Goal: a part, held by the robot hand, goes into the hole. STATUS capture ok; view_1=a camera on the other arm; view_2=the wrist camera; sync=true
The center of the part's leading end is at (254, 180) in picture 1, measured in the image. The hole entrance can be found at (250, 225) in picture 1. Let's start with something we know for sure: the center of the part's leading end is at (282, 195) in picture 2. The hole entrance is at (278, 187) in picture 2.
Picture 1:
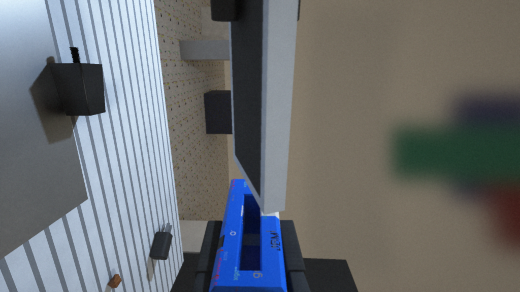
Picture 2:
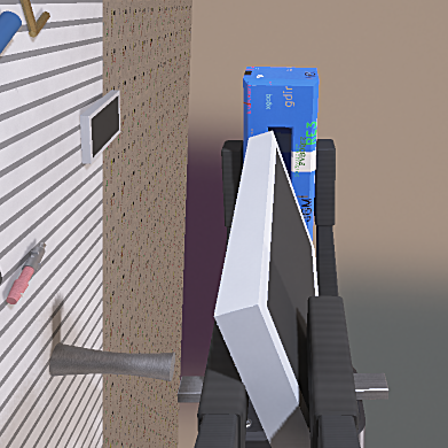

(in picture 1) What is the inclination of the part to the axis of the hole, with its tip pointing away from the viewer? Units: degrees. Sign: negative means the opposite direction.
0

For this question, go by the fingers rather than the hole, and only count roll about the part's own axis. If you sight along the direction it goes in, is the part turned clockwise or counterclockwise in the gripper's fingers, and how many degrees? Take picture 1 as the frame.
Counterclockwise, 19 degrees

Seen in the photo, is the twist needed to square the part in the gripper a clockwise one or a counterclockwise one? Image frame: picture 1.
It's a clockwise twist.

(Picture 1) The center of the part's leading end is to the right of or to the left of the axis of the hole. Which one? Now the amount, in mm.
2 mm right

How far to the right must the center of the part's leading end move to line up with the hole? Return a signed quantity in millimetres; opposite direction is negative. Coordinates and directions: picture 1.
-2

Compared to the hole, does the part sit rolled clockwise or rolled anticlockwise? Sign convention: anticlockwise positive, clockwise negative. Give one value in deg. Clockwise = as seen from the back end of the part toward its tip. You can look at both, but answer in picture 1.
19

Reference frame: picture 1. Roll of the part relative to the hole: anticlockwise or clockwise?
anticlockwise

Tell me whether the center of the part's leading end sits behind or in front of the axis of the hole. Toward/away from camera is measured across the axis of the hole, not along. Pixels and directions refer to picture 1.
behind
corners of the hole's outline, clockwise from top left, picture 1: (244, 194), (260, 194), (260, 269), (236, 269)
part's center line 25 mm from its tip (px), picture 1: (254, 133)
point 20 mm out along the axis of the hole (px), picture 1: (250, 192)
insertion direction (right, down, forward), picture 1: [0.00, 0.91, 0.41]
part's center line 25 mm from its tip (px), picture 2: (282, 228)
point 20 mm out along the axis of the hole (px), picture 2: (278, 209)
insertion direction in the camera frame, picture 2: [-0.01, -0.31, 0.95]
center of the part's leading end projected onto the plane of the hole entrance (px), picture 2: (283, 171)
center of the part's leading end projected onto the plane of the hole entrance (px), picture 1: (254, 215)

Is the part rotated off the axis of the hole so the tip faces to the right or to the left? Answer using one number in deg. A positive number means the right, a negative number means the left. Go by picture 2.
0
